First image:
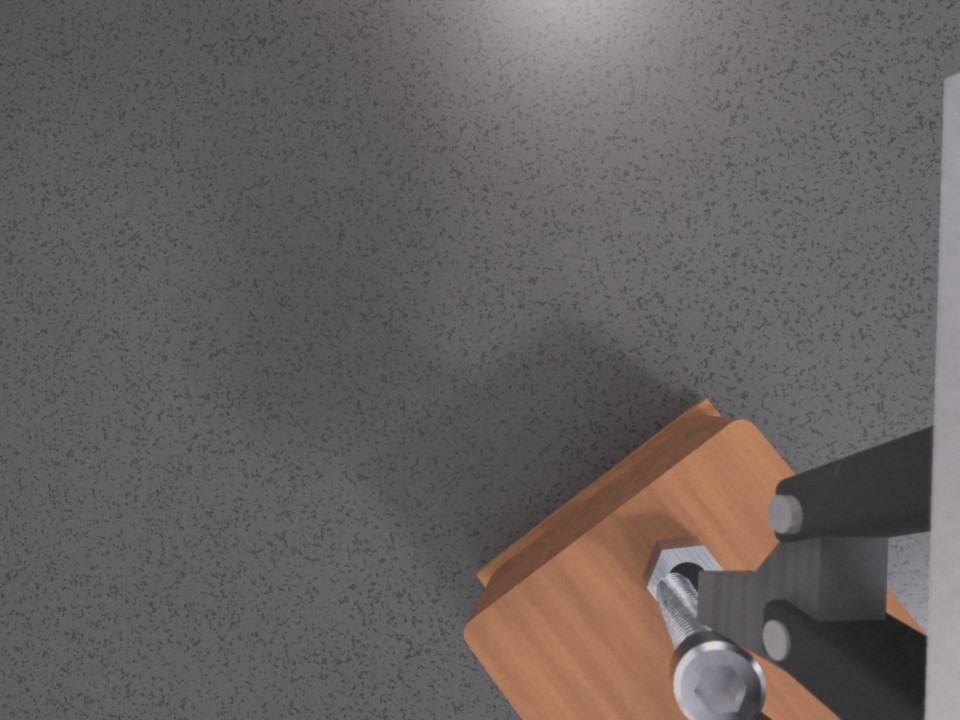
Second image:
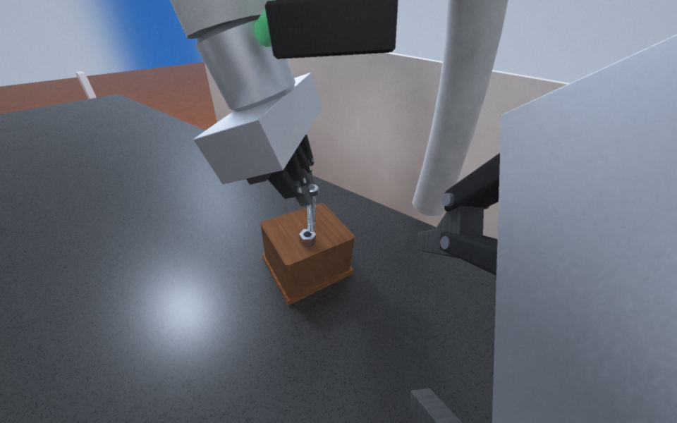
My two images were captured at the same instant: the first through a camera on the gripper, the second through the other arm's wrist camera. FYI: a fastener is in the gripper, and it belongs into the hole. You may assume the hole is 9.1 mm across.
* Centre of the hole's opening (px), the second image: (307, 234)
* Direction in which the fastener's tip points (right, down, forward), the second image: [-0.07, 0.78, 0.63]
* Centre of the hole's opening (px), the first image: (688, 583)
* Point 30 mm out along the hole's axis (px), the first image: (712, 625)
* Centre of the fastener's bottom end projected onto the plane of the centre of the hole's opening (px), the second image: (311, 234)
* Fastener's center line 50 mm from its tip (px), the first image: (716, 681)
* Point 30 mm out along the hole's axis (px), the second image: (307, 211)
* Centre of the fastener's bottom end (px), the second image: (311, 230)
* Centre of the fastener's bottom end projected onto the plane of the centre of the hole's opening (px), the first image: (670, 584)
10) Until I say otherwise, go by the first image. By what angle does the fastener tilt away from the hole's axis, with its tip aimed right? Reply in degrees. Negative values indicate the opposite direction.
0
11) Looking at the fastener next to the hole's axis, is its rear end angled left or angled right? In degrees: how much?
0 degrees
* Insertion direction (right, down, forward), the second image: [-0.07, 0.78, 0.63]
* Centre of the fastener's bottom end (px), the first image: (674, 591)
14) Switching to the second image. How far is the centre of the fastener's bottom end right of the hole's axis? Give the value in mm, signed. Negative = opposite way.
+4
